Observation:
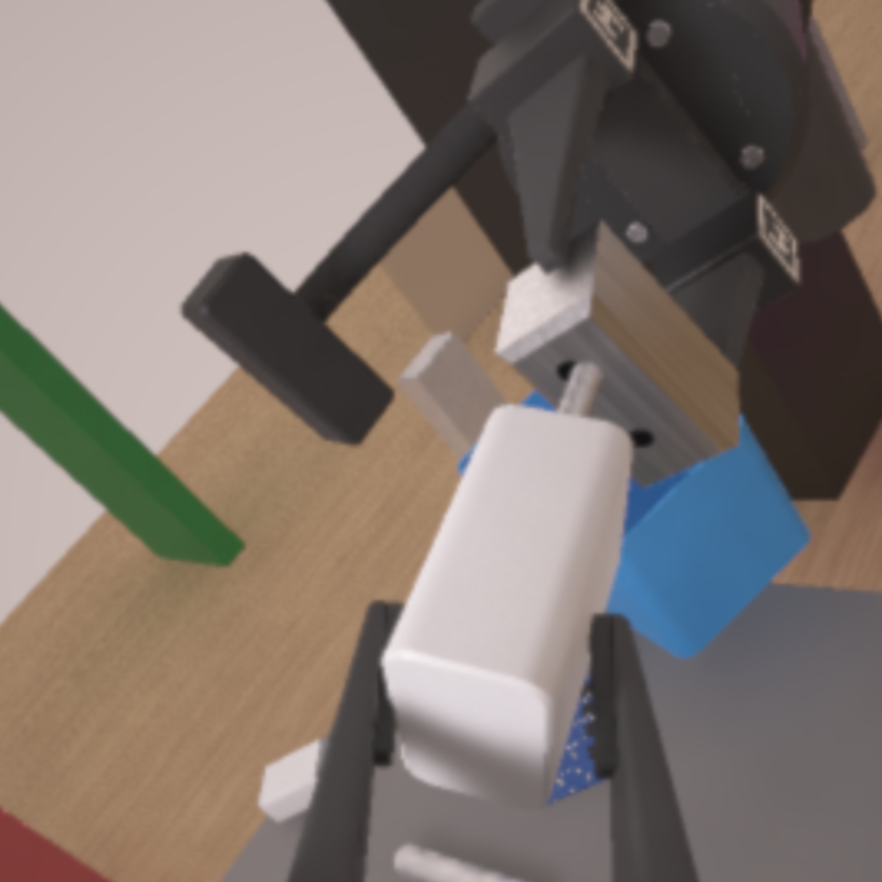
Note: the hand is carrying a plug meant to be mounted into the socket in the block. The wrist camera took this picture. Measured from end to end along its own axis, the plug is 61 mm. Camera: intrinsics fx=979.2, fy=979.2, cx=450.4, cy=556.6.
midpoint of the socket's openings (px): (606, 406)
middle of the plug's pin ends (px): (585, 416)
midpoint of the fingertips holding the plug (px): (497, 614)
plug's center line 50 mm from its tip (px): (494, 670)
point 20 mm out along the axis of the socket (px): (598, 495)
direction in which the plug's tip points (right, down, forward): [0.32, -0.75, 0.58]
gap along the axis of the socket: 6.7 mm
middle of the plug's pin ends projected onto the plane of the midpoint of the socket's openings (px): (588, 388)
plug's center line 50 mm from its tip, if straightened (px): (555, 685)
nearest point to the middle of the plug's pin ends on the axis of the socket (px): (603, 434)
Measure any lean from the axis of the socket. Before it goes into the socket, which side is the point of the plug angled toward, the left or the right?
It's angled toward the right.
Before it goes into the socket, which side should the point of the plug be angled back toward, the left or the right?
It should be angled back toward the left.
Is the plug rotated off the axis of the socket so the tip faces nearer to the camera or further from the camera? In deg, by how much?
further, 1 degree
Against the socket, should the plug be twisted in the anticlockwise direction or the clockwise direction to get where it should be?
anticlockwise
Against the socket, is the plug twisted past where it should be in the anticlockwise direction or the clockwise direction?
clockwise
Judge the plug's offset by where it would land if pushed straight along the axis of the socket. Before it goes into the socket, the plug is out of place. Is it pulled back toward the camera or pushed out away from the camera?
Pulled back
